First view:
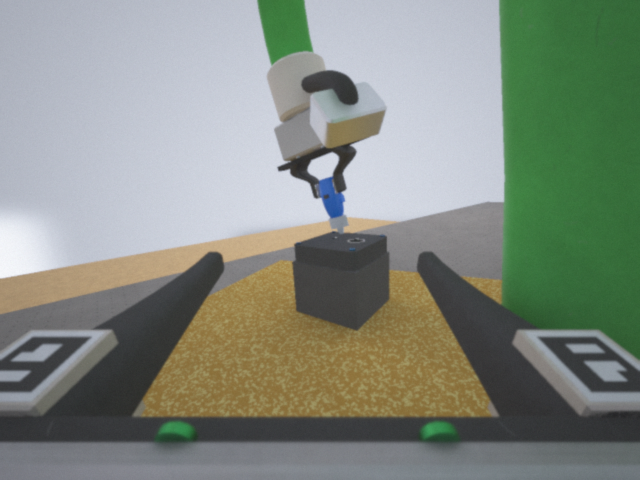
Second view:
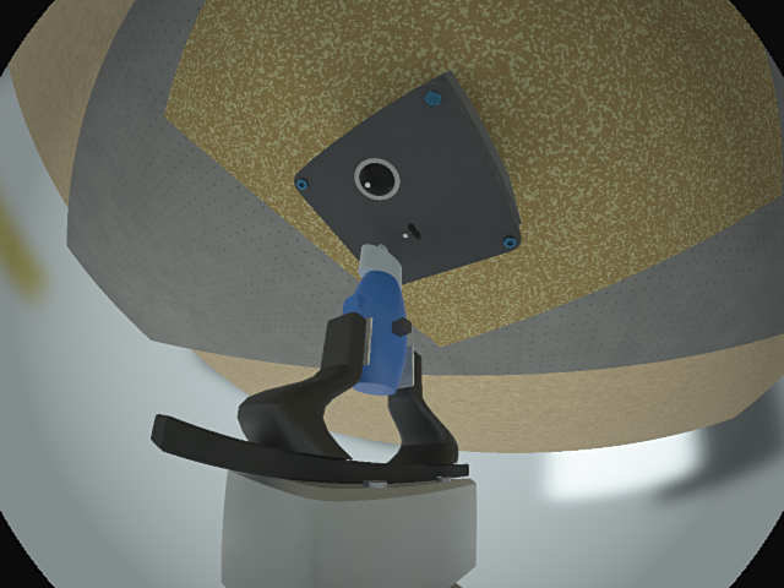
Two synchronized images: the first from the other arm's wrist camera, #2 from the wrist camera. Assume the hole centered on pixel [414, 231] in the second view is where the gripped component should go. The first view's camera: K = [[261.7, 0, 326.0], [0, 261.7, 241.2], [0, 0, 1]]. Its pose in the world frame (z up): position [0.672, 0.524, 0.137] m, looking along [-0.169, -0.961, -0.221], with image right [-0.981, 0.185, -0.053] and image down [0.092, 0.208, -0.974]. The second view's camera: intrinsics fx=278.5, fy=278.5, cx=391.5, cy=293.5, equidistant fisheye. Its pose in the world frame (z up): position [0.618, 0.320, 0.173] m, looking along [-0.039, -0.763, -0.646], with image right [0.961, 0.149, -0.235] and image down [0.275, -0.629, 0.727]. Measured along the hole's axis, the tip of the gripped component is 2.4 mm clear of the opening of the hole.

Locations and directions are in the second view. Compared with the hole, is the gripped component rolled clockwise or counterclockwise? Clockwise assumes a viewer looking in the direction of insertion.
Counterclockwise
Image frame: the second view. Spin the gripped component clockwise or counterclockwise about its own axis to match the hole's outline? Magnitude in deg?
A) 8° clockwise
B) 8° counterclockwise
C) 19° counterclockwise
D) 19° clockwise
A
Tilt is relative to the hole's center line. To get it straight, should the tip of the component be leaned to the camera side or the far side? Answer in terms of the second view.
Lean it 2° to the far side.
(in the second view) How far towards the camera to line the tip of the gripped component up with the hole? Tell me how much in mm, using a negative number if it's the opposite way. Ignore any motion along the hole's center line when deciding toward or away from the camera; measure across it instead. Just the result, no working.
12.0
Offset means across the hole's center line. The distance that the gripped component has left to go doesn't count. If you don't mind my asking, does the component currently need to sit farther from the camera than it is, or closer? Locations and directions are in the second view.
closer
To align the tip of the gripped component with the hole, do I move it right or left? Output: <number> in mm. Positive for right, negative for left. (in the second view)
10.5
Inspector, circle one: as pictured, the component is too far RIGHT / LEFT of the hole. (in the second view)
Left
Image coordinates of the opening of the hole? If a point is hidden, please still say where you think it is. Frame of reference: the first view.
(333, 238)
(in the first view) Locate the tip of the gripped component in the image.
(341, 233)
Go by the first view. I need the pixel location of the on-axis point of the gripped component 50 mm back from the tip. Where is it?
(329, 190)
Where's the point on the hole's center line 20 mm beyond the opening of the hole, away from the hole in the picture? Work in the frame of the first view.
(333, 220)
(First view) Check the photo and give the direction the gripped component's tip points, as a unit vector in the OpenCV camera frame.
[0.28, 0.94, 0.19]
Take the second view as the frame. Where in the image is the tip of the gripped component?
(383, 246)
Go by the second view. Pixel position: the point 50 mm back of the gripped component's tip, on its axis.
(376, 349)
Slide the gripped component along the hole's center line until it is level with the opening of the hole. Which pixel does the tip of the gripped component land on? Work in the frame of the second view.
(384, 243)
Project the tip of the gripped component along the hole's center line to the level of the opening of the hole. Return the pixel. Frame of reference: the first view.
(341, 235)
